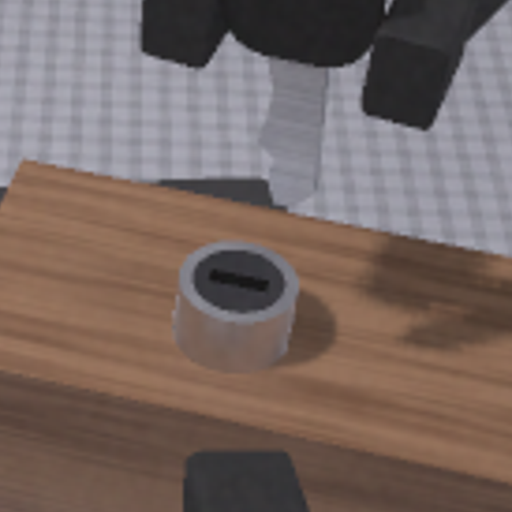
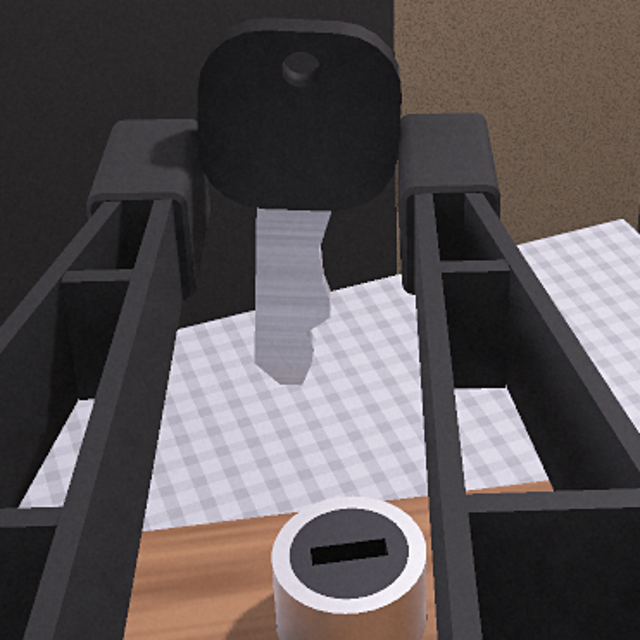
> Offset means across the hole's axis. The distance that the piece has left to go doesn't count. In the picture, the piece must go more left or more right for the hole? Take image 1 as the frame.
More left

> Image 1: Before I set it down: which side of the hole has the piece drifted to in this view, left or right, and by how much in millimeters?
Right, 4.9 millimeters

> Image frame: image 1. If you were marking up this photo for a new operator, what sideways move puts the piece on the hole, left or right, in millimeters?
Left, 4.9 mm

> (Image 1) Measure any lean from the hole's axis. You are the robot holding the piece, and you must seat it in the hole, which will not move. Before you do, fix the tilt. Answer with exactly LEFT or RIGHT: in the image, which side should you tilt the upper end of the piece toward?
RIGHT

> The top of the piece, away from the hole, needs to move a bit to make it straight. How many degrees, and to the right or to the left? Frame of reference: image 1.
4° to the right

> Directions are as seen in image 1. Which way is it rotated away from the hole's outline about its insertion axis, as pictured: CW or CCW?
CW

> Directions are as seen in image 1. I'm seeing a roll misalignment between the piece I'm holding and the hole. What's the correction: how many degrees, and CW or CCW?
7° CCW

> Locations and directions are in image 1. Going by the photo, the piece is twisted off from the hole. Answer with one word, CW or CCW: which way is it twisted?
CW

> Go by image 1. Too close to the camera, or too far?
Too close.
